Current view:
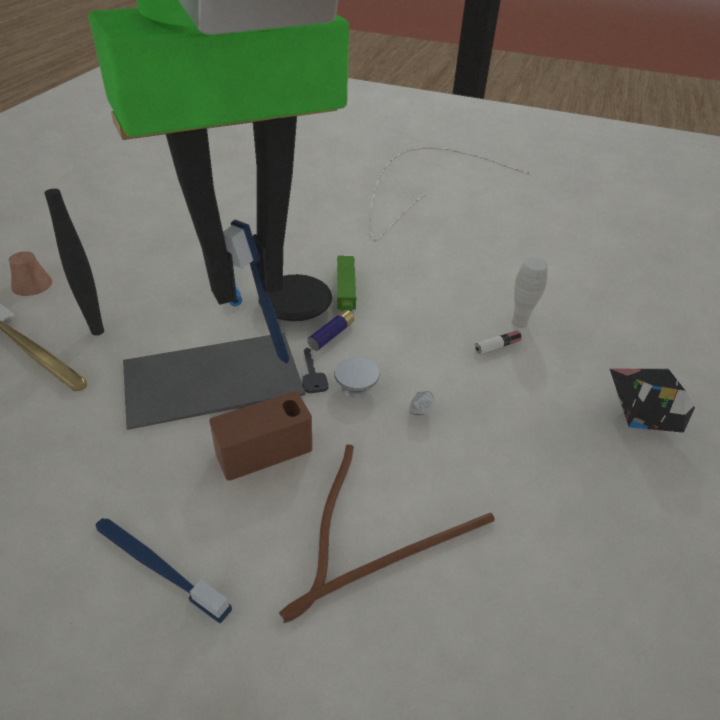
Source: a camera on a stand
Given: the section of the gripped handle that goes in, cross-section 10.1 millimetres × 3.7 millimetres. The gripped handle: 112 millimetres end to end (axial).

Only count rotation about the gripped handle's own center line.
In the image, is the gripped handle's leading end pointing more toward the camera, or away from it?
Away
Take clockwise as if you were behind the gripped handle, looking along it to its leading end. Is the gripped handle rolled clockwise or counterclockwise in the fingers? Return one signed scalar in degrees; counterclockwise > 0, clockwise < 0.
+25
